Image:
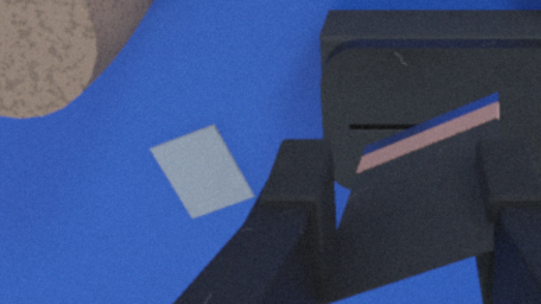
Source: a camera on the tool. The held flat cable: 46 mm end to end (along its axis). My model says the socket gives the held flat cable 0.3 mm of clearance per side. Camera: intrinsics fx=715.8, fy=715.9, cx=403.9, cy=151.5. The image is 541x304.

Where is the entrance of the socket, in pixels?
(413, 127)

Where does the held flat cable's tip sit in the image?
(430, 121)

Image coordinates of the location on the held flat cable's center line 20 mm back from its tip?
(418, 177)

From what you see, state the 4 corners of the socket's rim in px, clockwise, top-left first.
(349, 125), (478, 125), (478, 130), (349, 130)

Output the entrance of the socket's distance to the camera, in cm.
16.0 cm

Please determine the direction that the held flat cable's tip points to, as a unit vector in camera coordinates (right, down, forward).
[0.13, -0.50, 0.86]

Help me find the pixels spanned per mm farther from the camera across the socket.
4.1

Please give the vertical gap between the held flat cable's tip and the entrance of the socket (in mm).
21.4

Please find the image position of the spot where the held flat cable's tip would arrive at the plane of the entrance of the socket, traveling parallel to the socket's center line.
(427, 82)

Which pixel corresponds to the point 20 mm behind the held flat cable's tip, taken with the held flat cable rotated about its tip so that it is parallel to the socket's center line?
(434, 170)

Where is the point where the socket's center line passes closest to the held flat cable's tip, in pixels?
(415, 172)

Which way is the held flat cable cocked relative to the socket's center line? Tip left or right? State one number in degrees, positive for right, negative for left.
8

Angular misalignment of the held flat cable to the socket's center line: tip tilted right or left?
right

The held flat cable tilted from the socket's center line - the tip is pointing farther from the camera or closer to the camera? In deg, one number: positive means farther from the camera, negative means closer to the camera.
-4

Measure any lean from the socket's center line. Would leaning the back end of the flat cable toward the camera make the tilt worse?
No

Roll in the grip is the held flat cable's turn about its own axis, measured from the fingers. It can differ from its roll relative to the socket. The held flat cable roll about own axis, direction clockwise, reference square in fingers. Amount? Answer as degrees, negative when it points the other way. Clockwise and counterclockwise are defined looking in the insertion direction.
-28

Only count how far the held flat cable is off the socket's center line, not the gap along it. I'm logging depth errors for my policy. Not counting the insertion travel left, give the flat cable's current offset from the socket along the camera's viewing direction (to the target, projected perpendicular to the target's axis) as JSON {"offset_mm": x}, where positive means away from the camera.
{"offset_mm": -10.6}

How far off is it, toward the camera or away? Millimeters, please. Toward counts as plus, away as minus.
+10.6 mm

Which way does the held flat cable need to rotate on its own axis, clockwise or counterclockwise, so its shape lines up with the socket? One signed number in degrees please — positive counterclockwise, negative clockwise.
-28
